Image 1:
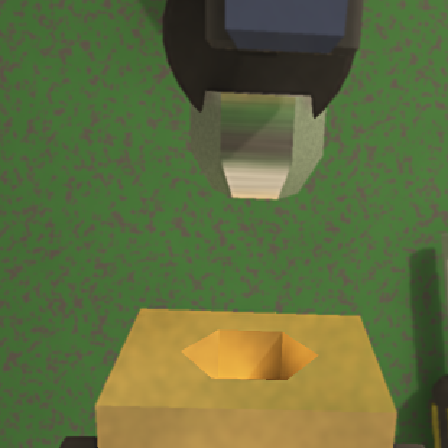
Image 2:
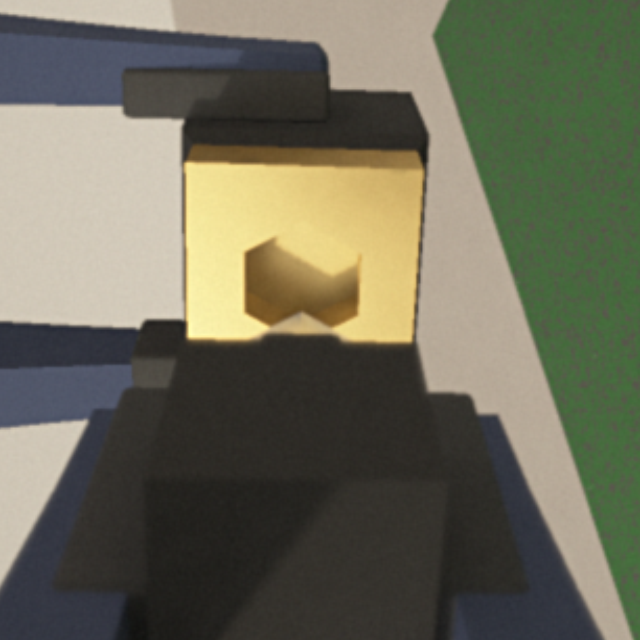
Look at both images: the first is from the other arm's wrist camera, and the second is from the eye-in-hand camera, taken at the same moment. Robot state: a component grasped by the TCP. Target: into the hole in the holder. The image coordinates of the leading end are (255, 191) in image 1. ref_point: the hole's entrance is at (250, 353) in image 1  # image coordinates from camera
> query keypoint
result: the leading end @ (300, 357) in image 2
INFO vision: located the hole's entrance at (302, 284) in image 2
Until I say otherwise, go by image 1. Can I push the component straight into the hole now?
Yes. It's lined up and straight, so slide it straight in.
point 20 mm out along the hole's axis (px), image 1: (256, 155)
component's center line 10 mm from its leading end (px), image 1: (259, 78)
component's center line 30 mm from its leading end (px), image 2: (294, 581)
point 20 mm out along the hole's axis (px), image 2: (299, 374)
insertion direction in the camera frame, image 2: [-0.05, -0.33, 0.94]
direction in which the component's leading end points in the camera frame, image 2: [-0.05, -0.33, 0.94]
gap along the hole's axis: 17 mm
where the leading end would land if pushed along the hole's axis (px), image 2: (302, 284)
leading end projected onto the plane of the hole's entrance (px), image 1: (250, 353)
